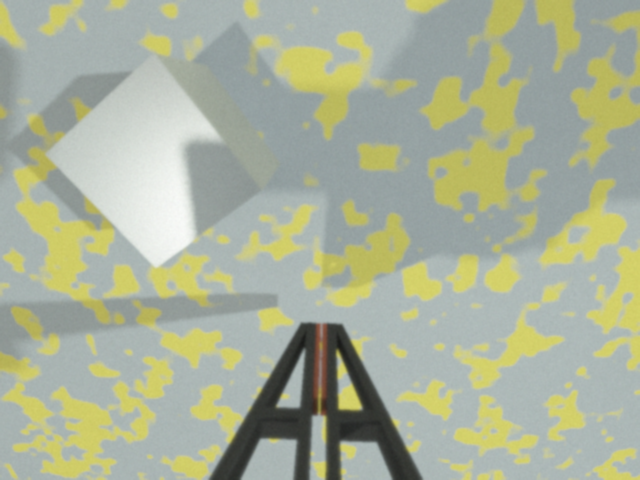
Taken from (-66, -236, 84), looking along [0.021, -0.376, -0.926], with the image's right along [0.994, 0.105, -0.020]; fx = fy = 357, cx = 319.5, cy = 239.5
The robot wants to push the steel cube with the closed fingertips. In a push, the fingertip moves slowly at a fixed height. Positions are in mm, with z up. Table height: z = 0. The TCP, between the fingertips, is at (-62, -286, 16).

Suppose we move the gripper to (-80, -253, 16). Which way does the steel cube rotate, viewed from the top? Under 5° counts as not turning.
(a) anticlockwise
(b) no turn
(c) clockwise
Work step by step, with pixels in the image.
The push goes from (321, 330) to (244, 178).
In the image, it goes mostly up.
The center of mass is at (183, 159). Projected to the push's height, it's at (178, 162).
The push's line passes right of the center of mass.
Pushing up, right of the center of mass, turns it counterclockwise.
Answer: a

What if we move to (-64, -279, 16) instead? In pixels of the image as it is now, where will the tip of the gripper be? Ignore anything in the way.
(313, 303)

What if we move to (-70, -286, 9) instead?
(287, 310)

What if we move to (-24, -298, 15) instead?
(468, 385)
